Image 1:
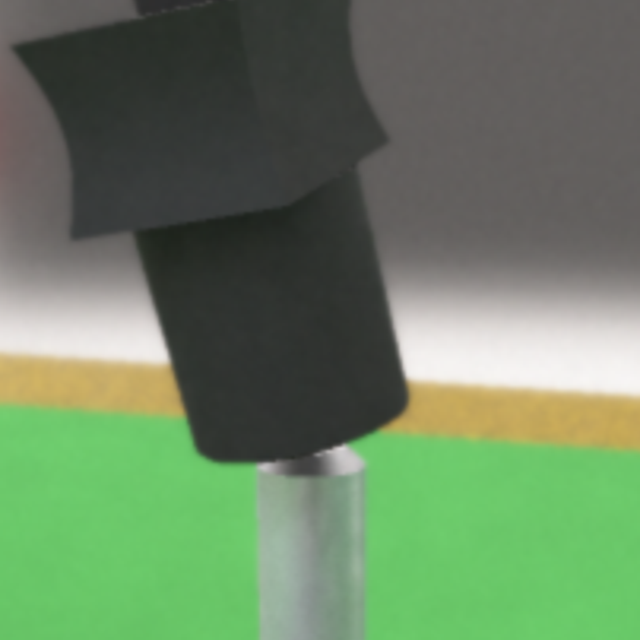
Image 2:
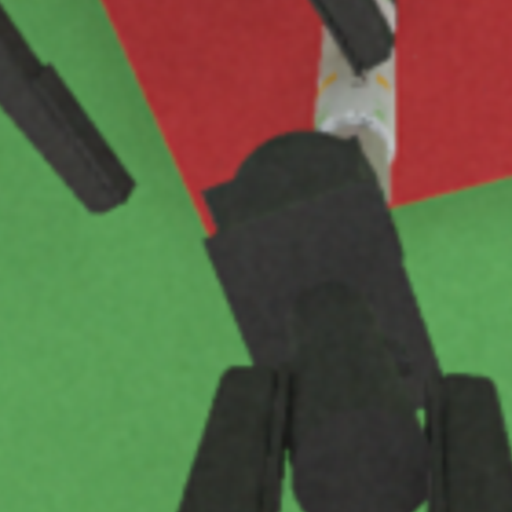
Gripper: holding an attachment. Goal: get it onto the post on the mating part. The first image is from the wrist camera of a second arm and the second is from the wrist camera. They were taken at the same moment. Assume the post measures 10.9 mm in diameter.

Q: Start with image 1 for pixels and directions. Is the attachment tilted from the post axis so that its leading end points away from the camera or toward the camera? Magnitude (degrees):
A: 4° away
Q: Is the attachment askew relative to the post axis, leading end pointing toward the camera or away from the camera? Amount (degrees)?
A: 4° away
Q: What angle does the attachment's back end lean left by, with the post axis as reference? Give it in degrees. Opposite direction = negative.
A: 13
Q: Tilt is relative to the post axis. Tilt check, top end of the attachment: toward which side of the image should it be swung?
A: Right
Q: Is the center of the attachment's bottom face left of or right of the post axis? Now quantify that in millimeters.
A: 0.6 mm left
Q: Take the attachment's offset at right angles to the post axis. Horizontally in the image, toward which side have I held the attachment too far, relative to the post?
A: The left.
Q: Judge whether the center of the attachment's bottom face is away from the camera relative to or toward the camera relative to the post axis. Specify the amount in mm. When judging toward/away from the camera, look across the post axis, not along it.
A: 9.7 mm toward
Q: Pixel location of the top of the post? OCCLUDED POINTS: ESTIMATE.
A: (311, 446)
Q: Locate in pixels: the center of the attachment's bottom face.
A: (304, 424)
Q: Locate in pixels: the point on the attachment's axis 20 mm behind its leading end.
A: (248, 211)
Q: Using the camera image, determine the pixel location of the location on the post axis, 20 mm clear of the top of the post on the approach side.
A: (309, 243)
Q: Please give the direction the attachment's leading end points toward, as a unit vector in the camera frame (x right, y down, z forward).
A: [0.19, 0.90, 0.38]
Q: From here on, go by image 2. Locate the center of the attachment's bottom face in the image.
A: (305, 202)
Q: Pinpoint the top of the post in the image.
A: (348, 234)
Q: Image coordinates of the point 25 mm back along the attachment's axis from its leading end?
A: (320, 276)
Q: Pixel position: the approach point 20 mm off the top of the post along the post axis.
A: (343, 322)
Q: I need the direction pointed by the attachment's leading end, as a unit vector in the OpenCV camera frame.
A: [-0.13, -0.34, 0.93]
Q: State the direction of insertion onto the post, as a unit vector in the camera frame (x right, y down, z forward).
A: [0.00, -0.52, 0.85]
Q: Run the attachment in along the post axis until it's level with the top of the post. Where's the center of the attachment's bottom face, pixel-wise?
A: (306, 185)
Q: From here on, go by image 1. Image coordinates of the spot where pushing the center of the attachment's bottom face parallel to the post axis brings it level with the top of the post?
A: (304, 469)
